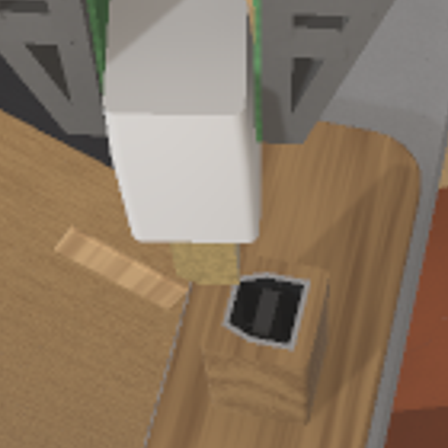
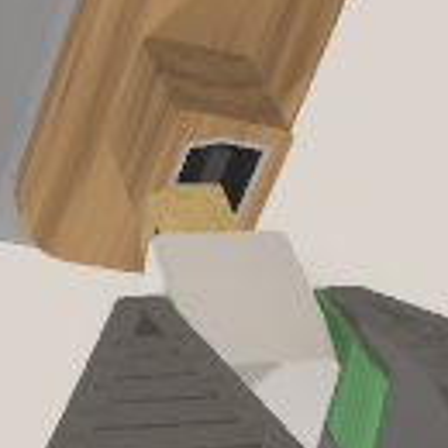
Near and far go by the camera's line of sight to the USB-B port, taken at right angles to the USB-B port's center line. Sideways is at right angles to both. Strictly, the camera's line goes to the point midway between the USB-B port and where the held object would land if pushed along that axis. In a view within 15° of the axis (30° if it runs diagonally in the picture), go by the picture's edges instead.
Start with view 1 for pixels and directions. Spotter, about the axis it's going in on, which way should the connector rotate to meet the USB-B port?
Clockwise

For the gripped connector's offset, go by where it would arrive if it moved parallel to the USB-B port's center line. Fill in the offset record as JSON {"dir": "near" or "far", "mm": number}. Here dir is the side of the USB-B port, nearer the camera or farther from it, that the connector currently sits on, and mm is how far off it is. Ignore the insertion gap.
{"dir": "far", "mm": 2.1}

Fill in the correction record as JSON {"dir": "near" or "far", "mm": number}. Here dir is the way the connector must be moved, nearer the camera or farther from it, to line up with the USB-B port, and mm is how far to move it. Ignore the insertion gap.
{"dir": "near", "mm": 2.1}

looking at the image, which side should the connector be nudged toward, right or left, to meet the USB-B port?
right
